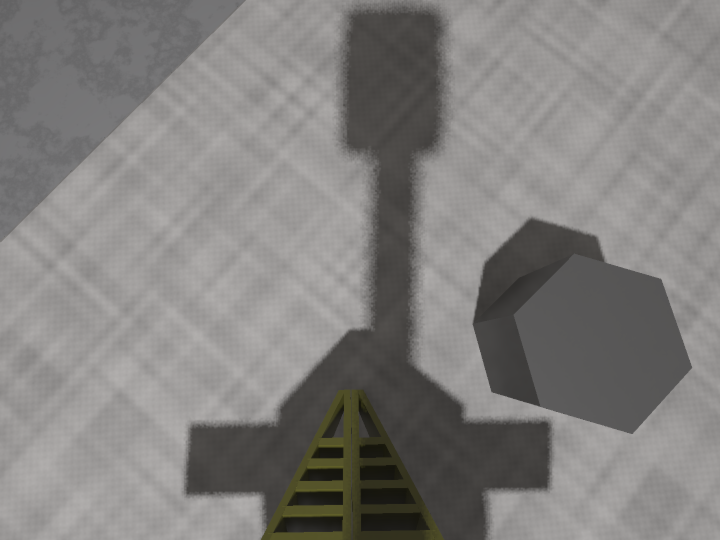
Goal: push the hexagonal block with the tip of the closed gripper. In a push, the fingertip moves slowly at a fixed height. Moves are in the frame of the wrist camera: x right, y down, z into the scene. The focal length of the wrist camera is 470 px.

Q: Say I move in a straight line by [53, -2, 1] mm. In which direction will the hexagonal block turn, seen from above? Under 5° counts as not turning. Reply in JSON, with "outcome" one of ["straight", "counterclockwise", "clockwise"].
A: {"outcome": "counterclockwise"}

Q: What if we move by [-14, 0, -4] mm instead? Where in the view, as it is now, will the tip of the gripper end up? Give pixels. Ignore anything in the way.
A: [292, 402]
